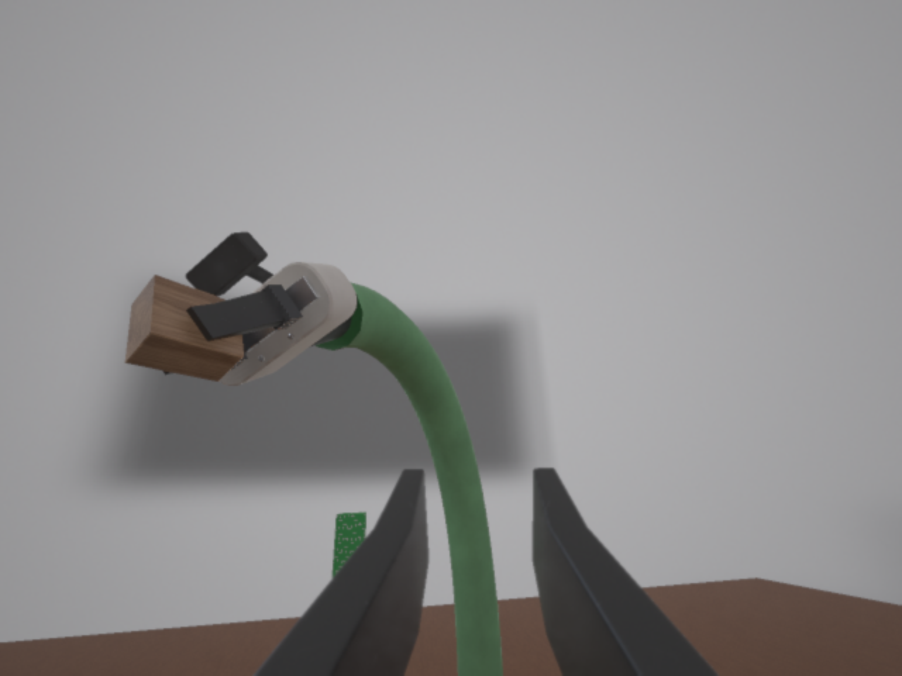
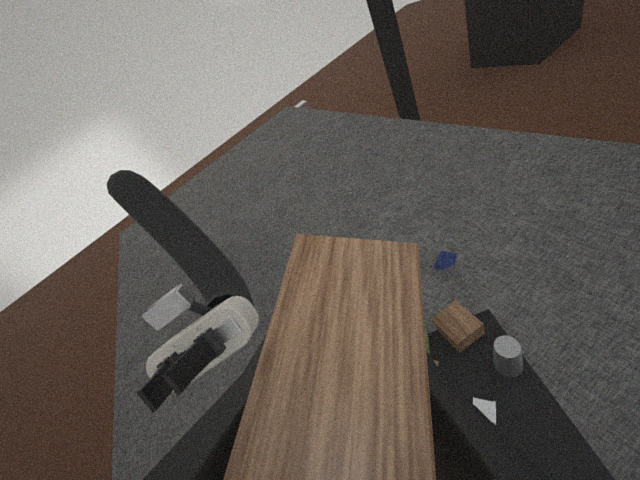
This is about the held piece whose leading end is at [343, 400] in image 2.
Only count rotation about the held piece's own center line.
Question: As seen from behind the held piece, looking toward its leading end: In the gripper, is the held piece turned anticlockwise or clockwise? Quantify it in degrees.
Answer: Clockwise, 8°
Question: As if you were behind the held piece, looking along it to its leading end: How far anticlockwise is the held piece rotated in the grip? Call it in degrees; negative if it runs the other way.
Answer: -8
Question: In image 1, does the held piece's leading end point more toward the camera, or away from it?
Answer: Toward
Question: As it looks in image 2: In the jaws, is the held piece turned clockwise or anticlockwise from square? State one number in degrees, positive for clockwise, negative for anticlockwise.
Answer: 8
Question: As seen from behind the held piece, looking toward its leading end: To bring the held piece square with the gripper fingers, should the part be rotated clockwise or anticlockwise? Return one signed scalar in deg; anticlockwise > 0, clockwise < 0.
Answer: 8
